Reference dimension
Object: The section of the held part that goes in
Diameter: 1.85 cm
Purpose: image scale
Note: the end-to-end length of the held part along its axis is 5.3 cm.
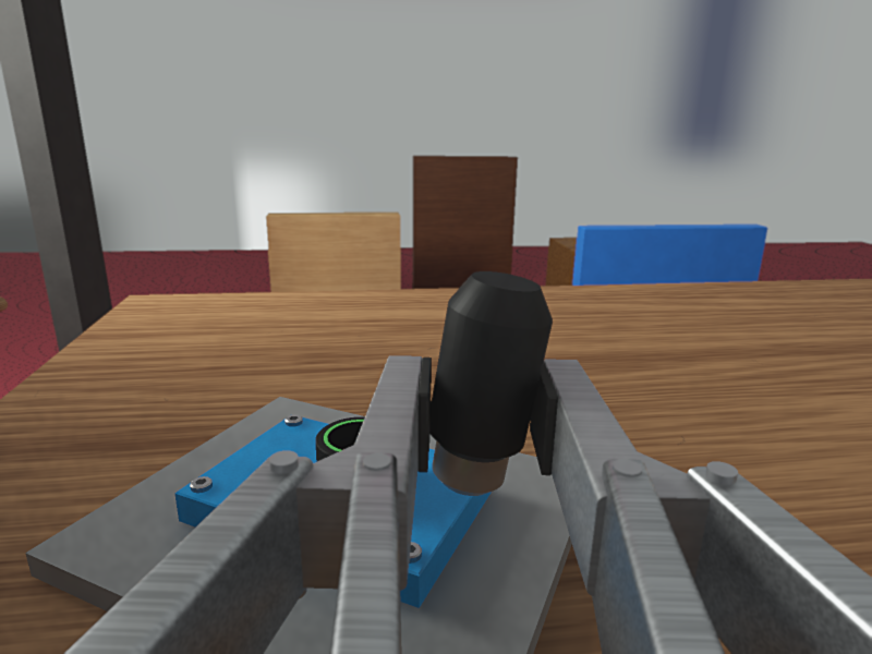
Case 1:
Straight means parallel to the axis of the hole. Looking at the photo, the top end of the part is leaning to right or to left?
right

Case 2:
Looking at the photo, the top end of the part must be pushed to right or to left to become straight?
left

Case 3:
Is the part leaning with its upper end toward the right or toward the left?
Its upper end is leaning toward the right.

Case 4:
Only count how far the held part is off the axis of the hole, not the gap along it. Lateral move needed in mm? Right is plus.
-30.3 mm

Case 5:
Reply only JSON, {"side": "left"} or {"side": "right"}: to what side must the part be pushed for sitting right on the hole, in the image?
{"side": "left"}

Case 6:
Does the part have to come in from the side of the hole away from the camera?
No

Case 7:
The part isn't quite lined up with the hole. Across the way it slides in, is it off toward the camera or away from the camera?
toward

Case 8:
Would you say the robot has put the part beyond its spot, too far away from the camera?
No
